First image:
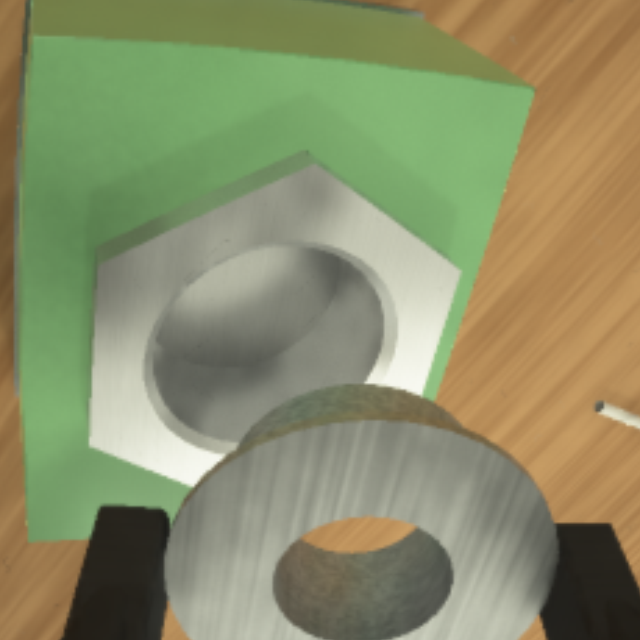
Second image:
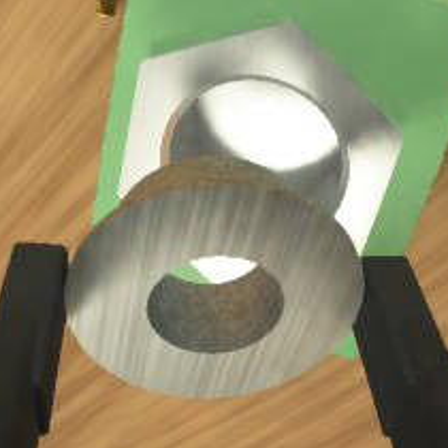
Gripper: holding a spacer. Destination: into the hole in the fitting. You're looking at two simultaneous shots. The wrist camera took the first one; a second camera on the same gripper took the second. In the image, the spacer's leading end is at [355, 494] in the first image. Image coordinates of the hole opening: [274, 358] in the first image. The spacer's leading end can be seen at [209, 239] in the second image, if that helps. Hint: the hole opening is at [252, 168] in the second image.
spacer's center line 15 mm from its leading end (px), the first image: [361, 561]
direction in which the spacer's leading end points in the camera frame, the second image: [-0.02, -0.49, 0.87]
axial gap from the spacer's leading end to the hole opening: 36.5 mm
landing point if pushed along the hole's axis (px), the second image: [242, 166]
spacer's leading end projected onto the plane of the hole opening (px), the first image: [288, 356]

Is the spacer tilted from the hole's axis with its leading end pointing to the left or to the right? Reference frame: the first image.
right

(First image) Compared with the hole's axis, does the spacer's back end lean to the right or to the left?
left

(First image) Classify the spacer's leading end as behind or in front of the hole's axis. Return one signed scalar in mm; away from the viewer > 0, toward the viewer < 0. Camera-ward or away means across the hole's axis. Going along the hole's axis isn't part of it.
0.9

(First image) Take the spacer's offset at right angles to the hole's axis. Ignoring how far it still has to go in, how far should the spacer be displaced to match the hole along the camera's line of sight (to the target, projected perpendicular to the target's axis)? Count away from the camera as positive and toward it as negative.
-0.9 mm

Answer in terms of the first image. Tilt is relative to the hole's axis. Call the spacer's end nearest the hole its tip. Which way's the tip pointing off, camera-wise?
Away from the camera.

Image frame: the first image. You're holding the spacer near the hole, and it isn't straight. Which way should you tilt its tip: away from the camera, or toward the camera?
toward

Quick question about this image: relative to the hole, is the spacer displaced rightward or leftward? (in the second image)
It's displaced leftward.

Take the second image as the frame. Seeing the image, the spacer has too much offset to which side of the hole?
The left
